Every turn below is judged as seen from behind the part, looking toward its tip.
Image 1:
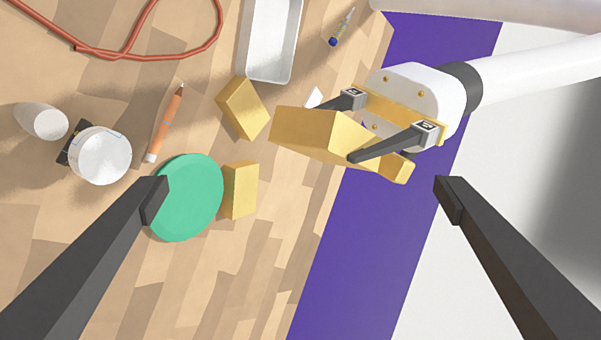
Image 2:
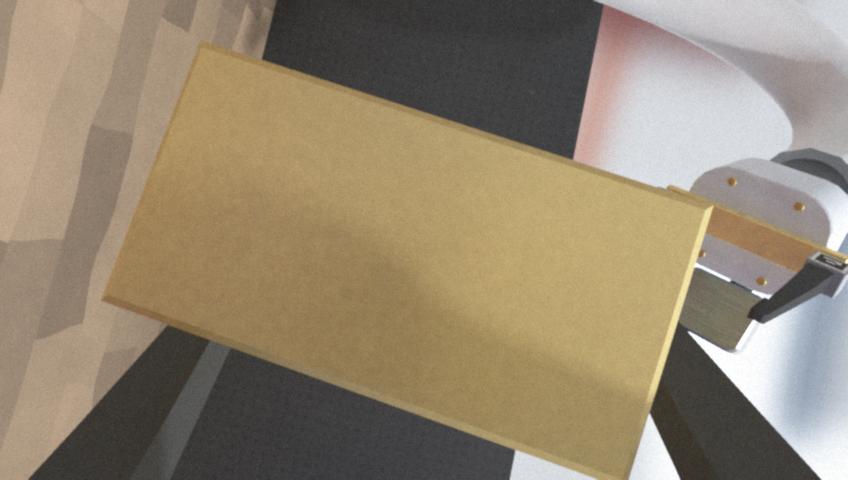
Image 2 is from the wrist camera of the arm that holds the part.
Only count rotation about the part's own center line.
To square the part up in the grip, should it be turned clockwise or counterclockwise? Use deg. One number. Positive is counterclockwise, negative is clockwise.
19.0
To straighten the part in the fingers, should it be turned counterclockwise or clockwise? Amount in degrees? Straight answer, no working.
counterclockwise, 19.0°
